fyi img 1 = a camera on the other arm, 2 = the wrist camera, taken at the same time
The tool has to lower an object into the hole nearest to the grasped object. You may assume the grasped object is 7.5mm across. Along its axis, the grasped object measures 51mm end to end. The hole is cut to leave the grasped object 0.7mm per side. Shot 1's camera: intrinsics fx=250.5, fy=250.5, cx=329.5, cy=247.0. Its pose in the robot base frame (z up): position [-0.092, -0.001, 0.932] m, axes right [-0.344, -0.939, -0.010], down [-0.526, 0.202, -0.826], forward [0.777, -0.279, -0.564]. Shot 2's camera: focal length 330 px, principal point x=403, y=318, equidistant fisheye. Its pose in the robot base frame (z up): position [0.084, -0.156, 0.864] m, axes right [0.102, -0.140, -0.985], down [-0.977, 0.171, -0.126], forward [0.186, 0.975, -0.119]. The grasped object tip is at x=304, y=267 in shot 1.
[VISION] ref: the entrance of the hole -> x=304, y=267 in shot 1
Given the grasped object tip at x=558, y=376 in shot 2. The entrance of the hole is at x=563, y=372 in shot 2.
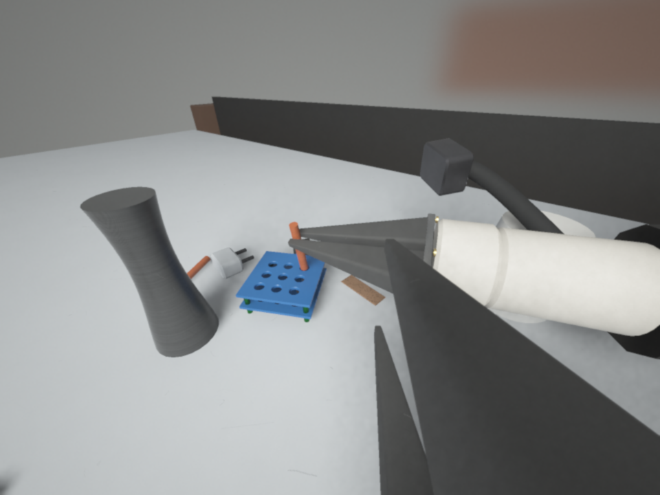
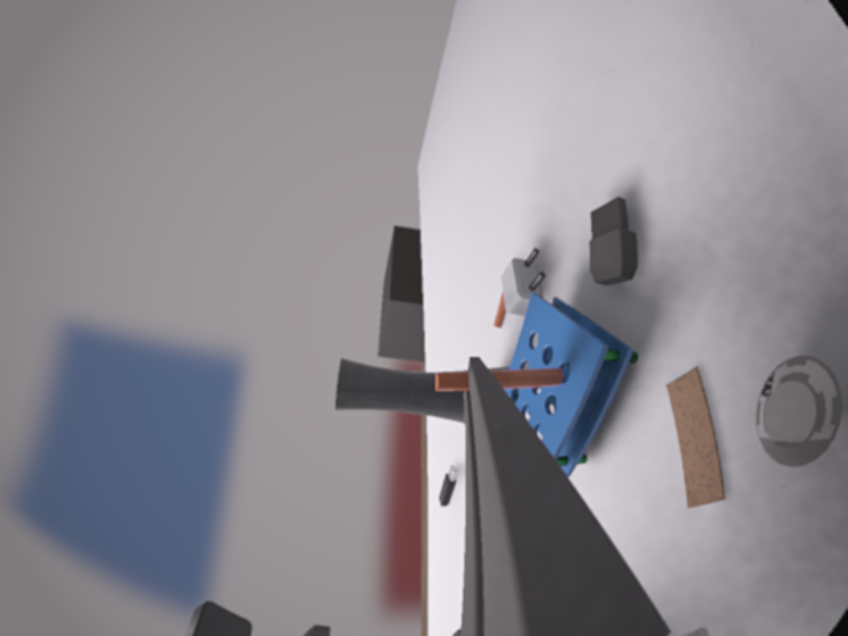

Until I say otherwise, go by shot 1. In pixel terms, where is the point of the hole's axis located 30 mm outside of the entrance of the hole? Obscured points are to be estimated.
x=302, y=241

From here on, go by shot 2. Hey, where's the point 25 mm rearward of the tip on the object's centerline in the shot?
x=502, y=379

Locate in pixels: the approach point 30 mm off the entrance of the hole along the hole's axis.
x=499, y=366

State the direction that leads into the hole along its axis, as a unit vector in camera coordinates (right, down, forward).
[0.98, 0.13, 0.12]

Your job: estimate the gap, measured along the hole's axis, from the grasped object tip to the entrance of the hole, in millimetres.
1.9

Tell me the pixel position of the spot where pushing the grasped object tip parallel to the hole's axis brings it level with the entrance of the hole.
x=562, y=376

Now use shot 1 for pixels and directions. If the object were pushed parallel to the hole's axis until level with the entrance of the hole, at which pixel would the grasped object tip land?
x=304, y=269

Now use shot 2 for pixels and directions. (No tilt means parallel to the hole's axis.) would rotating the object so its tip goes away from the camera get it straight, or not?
yes

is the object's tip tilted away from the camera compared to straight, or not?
no

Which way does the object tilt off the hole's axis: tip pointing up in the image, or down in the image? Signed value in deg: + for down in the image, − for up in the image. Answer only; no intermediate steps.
-6

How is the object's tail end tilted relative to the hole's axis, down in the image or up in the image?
down

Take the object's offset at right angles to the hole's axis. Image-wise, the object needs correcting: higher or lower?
Higher
